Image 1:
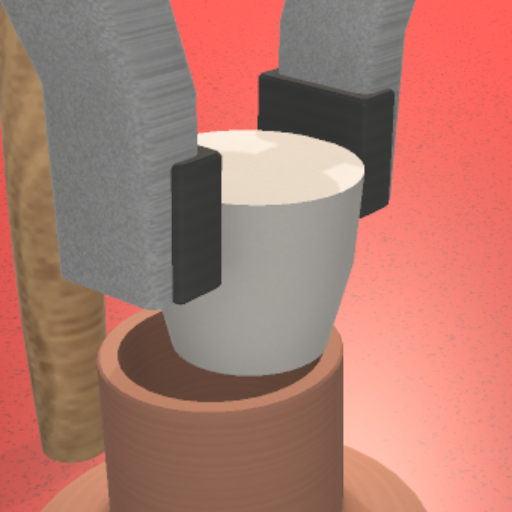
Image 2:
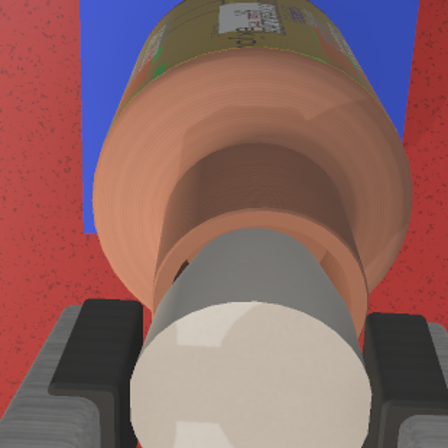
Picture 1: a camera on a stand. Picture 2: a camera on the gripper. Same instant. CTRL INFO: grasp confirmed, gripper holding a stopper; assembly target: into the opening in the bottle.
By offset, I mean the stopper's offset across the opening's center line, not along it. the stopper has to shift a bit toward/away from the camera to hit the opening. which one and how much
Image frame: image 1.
away, 2.3 mm
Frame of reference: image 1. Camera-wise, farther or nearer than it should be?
Nearer
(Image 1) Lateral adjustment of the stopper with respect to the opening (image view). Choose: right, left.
Left
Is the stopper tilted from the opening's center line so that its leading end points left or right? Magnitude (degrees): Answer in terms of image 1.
2° left
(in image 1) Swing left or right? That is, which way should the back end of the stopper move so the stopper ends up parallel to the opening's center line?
left
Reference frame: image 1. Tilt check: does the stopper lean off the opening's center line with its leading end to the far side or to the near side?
near side
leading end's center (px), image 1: (250, 338)
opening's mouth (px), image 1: (221, 347)
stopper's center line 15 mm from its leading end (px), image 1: (251, 247)
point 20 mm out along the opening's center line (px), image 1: (217, 228)
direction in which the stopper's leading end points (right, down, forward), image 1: [-0.07, 0.93, 0.37]
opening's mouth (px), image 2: (260, 307)
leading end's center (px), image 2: (255, 291)
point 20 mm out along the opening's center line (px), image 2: (265, 385)
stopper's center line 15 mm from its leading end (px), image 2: (252, 347)
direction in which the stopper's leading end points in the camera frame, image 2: [0.03, -0.31, 0.95]
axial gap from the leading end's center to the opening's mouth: 2.5 mm
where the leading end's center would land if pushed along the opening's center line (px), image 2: (254, 282)
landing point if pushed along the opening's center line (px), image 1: (250, 353)
